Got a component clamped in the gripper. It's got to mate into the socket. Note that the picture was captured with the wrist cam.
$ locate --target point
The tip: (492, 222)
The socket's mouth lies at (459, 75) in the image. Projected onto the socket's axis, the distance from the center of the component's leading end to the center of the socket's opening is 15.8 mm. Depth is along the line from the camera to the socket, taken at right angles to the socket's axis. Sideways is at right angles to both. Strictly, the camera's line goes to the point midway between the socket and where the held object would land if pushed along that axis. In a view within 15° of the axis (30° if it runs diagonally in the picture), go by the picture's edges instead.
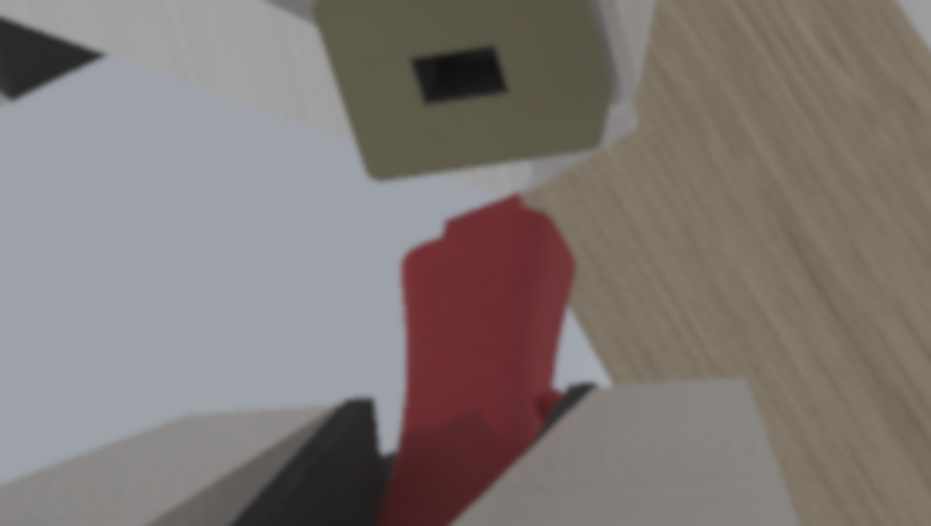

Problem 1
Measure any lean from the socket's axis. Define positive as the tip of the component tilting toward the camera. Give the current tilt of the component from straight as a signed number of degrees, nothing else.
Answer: -2.5
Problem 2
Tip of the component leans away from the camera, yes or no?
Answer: Yes
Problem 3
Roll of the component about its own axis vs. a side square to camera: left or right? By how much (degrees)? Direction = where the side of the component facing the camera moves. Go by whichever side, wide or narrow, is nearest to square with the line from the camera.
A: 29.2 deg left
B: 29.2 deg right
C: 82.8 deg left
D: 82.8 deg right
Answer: A
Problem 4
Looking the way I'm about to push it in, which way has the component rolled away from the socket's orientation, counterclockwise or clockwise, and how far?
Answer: Counterclockwise, 10.9°.
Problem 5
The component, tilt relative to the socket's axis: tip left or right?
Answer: Left
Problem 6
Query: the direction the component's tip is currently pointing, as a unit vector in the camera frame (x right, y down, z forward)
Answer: [-0.14, -0.50, 0.86]
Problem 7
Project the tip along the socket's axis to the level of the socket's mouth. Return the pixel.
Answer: (530, 86)
